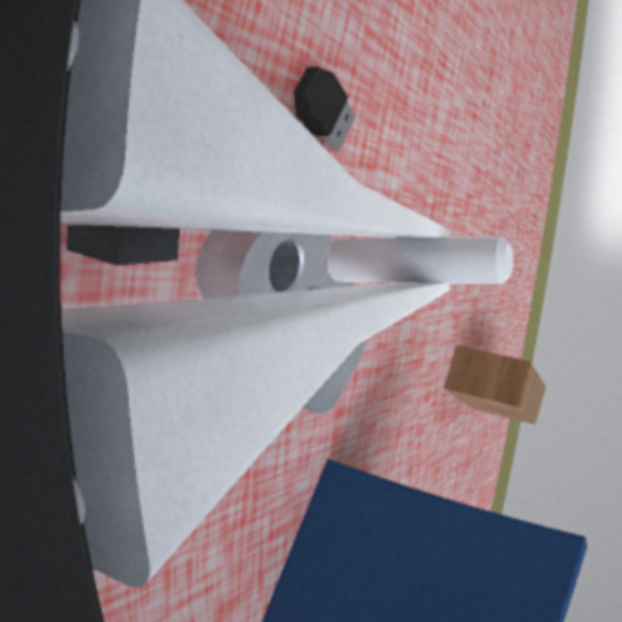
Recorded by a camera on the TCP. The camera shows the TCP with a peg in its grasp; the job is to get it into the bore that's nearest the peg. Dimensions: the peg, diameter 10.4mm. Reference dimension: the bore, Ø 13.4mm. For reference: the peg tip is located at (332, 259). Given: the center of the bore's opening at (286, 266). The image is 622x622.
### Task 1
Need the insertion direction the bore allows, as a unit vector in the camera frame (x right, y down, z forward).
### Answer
[-0.92, -0.16, 0.36]
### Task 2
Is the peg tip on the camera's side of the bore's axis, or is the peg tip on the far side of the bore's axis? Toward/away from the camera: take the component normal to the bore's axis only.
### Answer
camera's side
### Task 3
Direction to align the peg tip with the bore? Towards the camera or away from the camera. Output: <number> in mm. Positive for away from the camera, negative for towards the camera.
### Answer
2.8
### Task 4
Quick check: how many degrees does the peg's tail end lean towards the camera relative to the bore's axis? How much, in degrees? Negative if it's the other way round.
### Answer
-1
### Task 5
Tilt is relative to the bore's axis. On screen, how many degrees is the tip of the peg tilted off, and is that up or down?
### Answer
10°, down
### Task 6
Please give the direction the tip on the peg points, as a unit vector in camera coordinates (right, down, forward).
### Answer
[-0.94, 0.00, 0.33]
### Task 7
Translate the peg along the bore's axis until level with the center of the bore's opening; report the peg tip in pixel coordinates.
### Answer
(283, 249)
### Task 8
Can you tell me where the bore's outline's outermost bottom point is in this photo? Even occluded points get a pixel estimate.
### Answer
(281, 292)
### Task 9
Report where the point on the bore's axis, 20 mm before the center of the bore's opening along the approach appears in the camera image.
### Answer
(352, 280)
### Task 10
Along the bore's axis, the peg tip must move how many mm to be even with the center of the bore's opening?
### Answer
15.0 mm
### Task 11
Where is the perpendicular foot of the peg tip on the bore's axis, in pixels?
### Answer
(335, 277)
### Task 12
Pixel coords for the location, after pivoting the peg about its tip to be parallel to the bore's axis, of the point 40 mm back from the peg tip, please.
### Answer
(488, 290)
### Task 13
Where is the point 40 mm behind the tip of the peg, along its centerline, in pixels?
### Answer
(492, 260)
